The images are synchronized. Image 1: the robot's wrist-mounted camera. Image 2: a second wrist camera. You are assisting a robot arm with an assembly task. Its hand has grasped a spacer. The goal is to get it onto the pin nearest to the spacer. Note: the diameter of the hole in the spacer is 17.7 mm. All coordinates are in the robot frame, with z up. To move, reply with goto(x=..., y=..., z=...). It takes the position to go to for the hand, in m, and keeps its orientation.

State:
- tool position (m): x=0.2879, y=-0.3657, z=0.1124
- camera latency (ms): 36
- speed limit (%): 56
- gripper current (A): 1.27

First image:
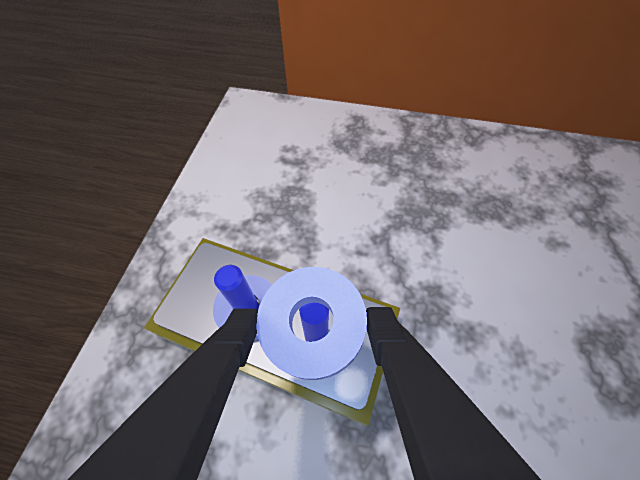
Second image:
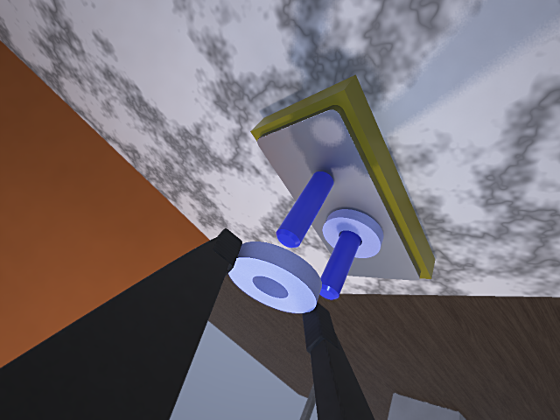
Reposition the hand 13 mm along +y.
goto(x=0.2879, y=-0.3527, z=0.1124)

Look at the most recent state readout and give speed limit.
56%
